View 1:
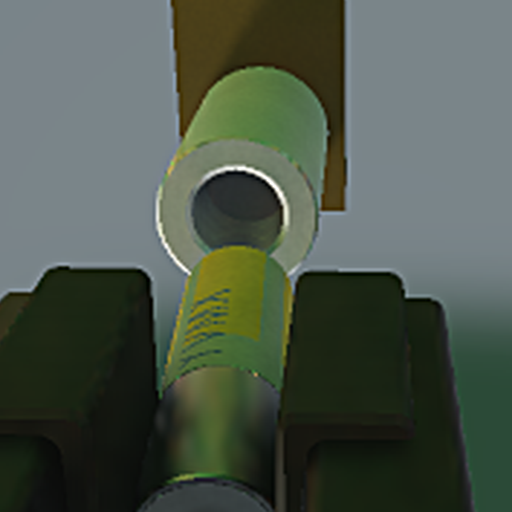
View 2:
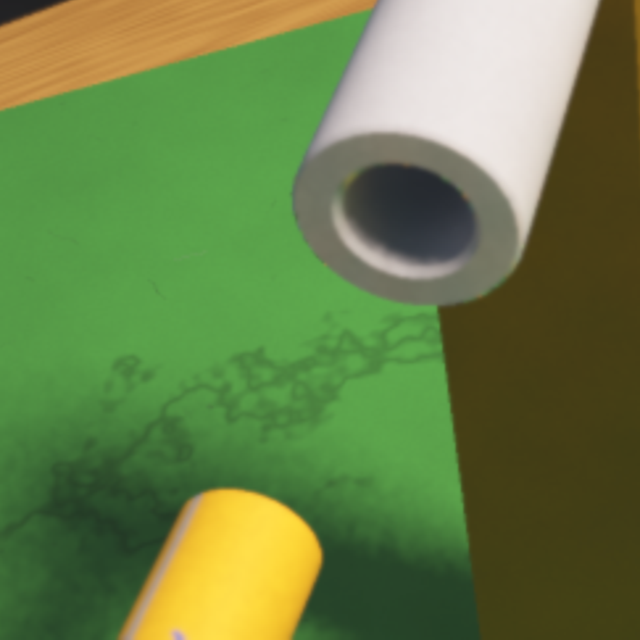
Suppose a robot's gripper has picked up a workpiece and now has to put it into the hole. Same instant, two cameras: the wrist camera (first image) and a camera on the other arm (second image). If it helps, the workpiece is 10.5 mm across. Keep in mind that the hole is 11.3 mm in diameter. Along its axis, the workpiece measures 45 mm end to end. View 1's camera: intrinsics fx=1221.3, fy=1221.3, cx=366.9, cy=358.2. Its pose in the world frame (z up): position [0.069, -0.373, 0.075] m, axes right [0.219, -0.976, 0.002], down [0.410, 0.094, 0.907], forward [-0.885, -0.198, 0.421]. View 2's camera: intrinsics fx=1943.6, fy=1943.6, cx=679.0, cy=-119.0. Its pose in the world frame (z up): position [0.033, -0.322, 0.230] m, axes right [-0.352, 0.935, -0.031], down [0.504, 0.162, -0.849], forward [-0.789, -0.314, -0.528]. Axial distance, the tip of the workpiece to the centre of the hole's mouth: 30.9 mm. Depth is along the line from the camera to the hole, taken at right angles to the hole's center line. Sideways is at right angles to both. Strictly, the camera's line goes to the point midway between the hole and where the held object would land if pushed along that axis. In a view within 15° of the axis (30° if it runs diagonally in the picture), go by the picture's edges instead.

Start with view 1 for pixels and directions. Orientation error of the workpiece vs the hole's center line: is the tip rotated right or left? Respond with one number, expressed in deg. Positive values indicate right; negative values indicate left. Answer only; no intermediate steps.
-2
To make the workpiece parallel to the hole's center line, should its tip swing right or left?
right
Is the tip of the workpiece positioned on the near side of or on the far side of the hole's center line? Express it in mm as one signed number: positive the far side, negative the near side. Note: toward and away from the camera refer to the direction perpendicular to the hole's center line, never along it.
-3
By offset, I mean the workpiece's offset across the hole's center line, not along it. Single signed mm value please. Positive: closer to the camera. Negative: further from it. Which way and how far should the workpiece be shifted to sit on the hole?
-3
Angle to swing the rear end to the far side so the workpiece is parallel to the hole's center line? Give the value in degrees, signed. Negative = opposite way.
1
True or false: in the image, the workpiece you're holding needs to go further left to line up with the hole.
True
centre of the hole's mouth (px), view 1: (237, 216)
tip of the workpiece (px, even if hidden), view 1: (239, 295)
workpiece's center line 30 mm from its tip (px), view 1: (220, 442)
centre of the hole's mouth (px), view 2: (406, 221)
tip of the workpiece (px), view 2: (251, 537)
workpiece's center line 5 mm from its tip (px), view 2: (224, 596)
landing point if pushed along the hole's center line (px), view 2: (371, 237)
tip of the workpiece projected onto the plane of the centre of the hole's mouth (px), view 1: (262, 199)
